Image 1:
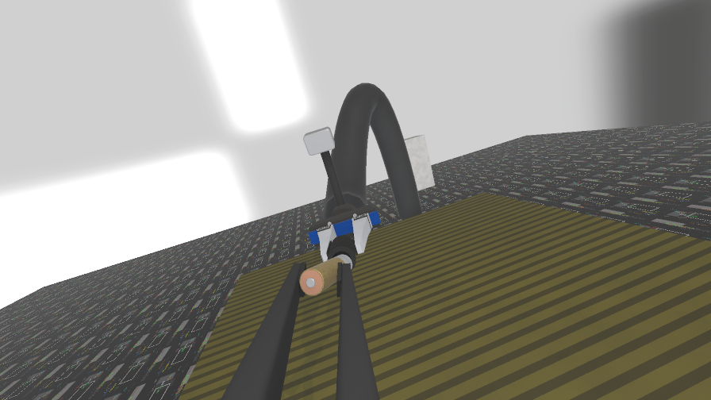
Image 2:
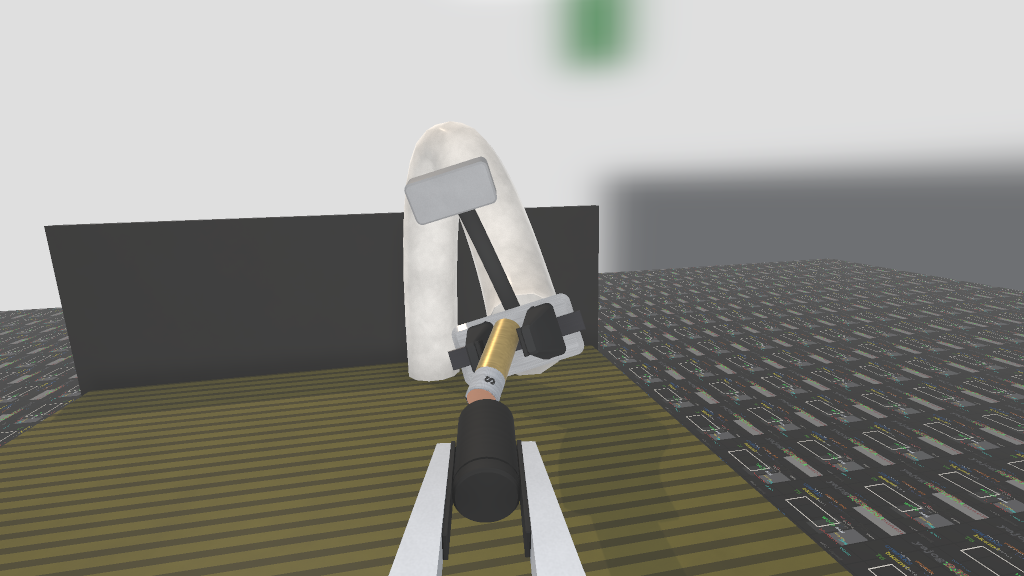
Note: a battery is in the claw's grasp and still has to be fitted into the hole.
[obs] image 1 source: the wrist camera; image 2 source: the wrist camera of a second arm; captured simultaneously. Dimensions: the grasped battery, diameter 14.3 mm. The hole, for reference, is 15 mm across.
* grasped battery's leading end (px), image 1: [343, 264]
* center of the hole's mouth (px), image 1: [341, 260]
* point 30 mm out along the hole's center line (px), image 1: [340, 275]
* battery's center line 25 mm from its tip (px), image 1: [329, 272]
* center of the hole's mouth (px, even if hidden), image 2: [486, 422]
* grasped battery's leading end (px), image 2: [481, 400]
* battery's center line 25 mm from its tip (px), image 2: [495, 361]
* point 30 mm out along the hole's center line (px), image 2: [486, 383]
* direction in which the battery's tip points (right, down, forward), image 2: [-0.21, 0.53, -0.82]
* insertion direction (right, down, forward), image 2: [0.05, 0.33, -0.94]
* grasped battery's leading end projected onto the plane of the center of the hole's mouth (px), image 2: [481, 419]
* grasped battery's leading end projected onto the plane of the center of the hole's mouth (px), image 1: [343, 258]

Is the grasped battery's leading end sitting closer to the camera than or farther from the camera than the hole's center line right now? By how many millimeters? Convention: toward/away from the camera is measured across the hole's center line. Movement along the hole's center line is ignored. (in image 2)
1.4 mm closer

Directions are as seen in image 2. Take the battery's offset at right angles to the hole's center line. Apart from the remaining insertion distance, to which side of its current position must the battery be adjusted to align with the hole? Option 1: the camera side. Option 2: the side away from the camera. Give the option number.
2

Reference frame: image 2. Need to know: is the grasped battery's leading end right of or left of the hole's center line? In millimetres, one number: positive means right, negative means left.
-1.9

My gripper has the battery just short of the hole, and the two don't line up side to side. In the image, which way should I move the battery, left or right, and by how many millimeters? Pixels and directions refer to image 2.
Right, 1.9 mm

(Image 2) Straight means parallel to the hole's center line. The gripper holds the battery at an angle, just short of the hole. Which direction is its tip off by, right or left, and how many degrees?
Left, 15 degrees

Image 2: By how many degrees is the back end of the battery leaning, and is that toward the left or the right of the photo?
15°, toward the right.

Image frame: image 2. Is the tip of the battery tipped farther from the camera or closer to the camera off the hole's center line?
farther

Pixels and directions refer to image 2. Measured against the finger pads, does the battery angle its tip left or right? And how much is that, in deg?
18° left
